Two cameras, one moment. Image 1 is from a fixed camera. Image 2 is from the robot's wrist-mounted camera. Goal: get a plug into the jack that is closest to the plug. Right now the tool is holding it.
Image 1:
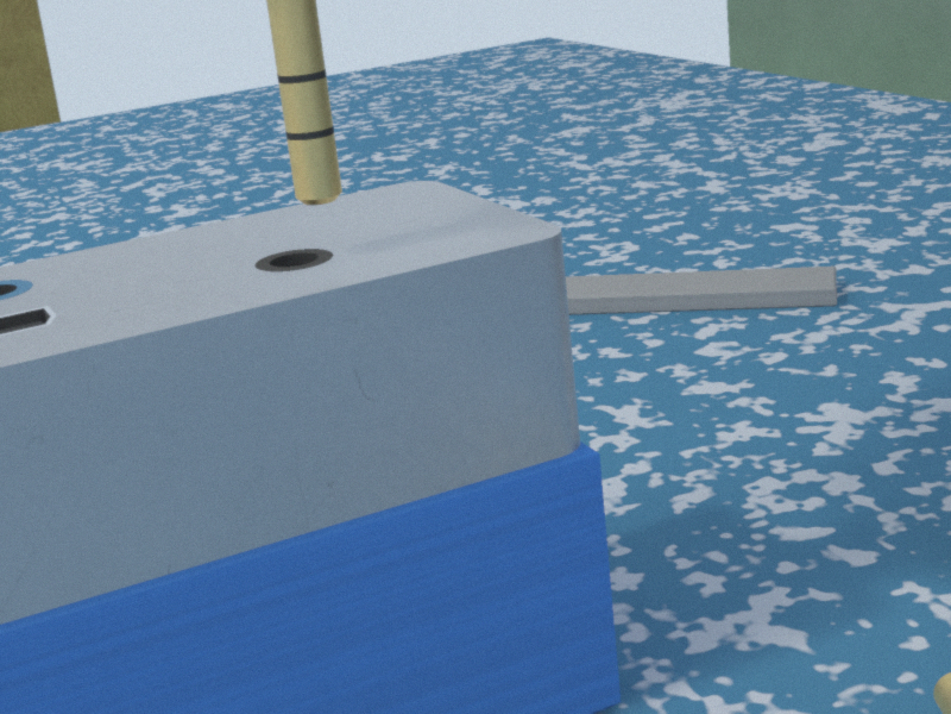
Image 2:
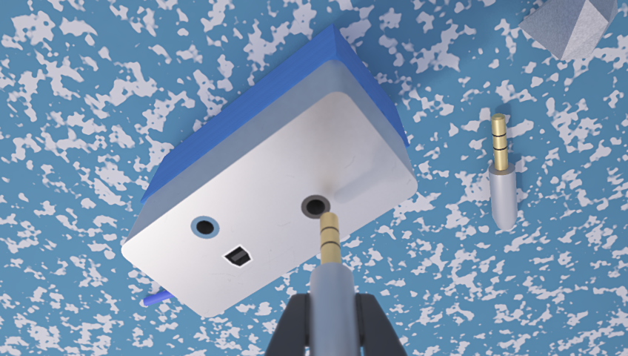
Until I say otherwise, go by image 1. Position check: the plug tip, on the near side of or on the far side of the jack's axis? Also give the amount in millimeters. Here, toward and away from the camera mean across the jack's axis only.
0.7 mm to the near side
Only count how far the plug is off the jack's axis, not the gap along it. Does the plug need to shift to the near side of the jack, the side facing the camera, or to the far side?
far
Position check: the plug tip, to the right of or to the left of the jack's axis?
Right
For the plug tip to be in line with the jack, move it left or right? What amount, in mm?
4.6 mm left
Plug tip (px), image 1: (319, 201)
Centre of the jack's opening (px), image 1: (294, 260)
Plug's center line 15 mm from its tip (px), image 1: (304, 90)
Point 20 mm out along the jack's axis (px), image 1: (272, 115)
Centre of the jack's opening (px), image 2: (315, 207)
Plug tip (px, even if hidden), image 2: (329, 217)
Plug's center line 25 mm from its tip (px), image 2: (331, 267)
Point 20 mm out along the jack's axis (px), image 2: (315, 242)
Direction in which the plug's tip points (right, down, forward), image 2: [0.00, -0.52, 0.85]
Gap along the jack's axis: 7.8 mm
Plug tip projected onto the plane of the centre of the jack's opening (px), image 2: (328, 204)
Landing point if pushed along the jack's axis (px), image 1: (327, 256)
